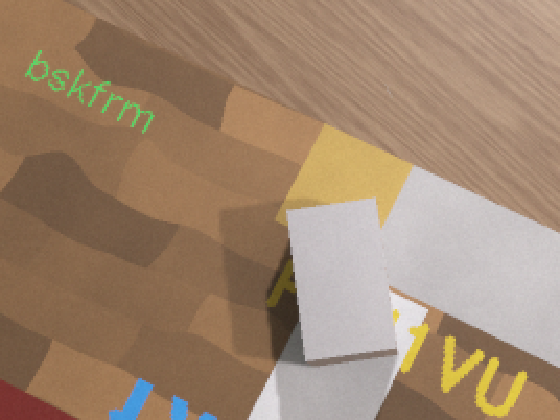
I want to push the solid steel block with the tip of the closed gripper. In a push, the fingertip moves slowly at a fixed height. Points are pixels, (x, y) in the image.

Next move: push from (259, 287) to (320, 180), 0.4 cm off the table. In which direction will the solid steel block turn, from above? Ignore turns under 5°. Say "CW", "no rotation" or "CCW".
CW
